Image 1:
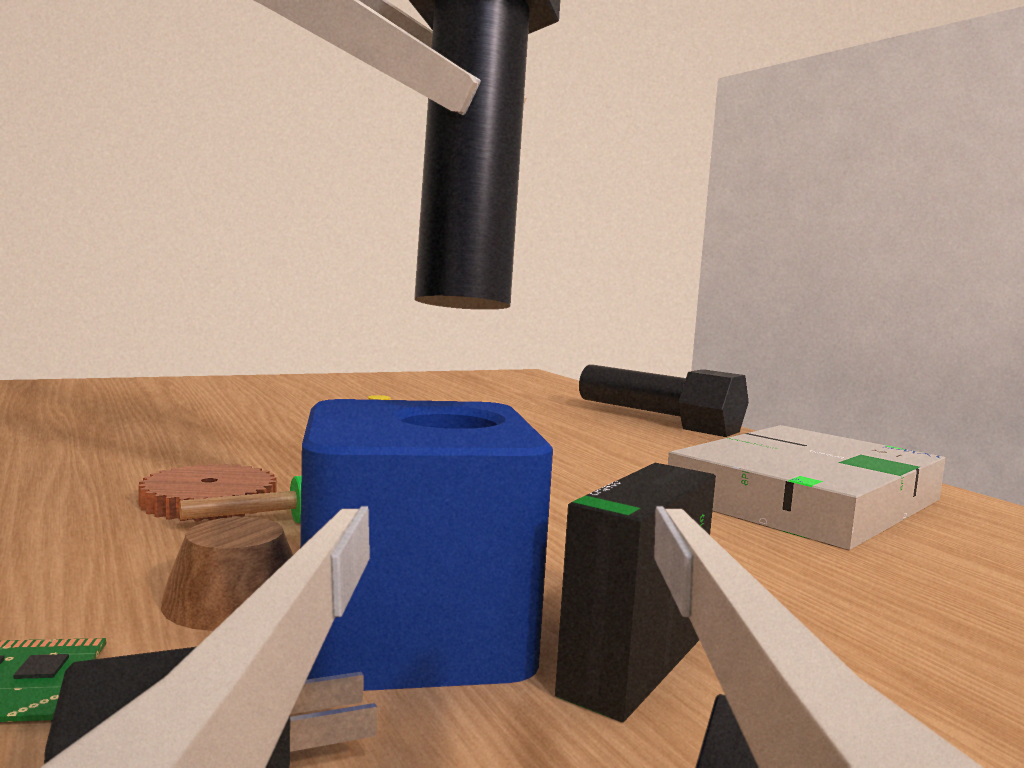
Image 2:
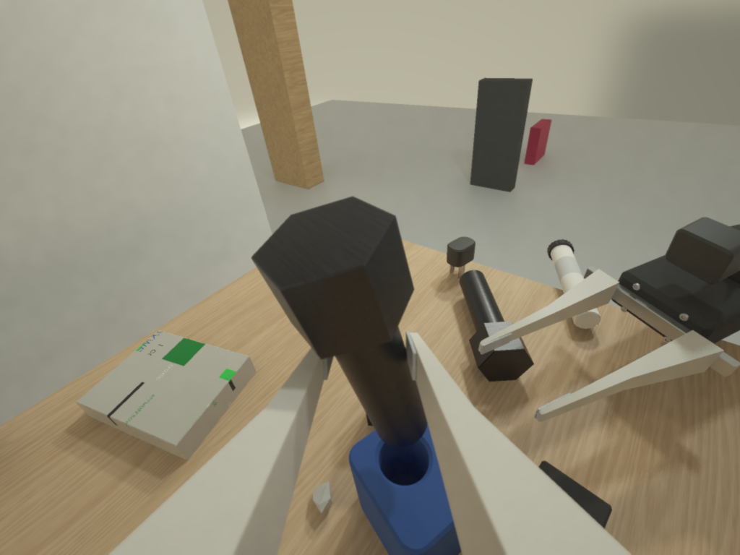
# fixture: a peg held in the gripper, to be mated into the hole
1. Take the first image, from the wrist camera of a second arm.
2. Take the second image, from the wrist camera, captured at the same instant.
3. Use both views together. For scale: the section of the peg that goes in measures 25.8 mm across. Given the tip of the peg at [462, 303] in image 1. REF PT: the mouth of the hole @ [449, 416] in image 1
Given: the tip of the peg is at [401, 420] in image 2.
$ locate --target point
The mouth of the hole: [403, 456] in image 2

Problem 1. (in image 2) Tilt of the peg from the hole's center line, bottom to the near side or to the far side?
Far side

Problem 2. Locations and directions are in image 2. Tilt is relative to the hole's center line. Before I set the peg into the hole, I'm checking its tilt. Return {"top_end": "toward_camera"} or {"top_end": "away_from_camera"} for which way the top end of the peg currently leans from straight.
{"top_end": "toward_camera"}

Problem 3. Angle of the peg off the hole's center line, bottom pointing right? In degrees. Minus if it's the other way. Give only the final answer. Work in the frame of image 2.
10

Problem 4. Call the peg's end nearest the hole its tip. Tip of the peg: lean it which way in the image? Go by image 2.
Left

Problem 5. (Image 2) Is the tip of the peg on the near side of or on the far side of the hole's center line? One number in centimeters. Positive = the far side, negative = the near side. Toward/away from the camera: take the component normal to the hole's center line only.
0.24

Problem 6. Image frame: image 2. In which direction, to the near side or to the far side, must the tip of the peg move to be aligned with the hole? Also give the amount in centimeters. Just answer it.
Near side, 0.24 cm
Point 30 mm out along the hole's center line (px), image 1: [454, 307]
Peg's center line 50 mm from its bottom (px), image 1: [474, 118]
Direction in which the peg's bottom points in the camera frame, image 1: [-0.06, 1.00, -0.03]
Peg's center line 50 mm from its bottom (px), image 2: [374, 359]
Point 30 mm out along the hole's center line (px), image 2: [401, 426]
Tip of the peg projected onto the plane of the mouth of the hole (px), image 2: [403, 452]
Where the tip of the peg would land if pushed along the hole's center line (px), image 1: [457, 417]

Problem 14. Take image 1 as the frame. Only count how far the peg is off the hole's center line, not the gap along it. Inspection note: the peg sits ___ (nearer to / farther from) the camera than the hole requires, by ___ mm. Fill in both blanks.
Nearer to, 1.1 mm

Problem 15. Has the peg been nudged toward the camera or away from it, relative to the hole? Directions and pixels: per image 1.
Toward it
